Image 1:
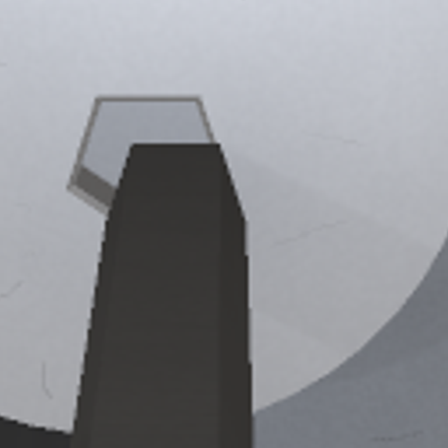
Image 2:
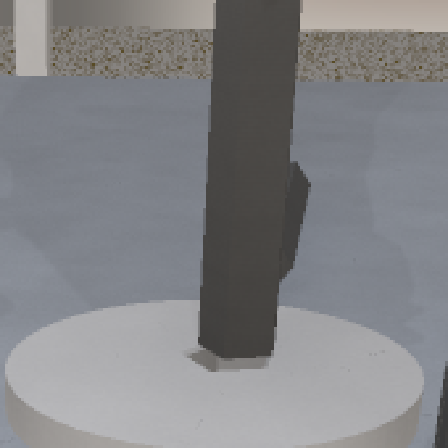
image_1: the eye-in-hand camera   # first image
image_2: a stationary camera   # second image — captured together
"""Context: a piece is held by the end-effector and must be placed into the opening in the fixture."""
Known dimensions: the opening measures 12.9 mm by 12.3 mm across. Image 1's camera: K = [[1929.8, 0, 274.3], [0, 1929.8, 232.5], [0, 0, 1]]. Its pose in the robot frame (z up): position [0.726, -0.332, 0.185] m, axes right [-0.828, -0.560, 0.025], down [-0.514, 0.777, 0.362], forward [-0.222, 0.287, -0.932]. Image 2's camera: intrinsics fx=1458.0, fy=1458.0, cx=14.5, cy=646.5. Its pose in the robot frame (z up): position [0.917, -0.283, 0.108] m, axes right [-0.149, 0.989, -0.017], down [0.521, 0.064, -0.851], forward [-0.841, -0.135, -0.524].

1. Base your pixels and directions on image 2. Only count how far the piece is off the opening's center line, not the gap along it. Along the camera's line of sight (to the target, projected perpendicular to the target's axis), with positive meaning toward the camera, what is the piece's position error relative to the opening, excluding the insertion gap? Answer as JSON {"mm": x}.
{"mm": -3.7}
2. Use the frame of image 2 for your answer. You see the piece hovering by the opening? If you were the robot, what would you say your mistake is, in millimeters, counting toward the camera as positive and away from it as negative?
-3.7 mm
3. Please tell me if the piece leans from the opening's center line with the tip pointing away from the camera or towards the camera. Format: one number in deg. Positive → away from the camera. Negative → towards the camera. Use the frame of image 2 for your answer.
0
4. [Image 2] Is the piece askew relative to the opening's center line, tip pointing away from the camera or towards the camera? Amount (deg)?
0°
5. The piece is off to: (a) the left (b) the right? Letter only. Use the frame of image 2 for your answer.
b
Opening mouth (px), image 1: (149, 164)
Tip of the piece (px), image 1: (175, 200)
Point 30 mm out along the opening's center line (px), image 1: (134, 302)
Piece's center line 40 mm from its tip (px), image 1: (162, 406)
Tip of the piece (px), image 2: (239, 346)
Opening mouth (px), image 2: (229, 355)
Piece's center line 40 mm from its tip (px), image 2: (258, 72)
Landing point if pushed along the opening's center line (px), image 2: (239, 347)
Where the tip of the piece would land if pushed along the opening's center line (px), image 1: (176, 200)
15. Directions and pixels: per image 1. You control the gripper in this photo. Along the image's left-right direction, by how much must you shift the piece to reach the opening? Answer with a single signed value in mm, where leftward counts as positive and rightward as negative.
+2.6 mm
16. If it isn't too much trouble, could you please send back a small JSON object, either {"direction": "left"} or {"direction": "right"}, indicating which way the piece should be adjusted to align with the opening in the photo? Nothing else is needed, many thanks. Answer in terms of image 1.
{"direction": "left"}
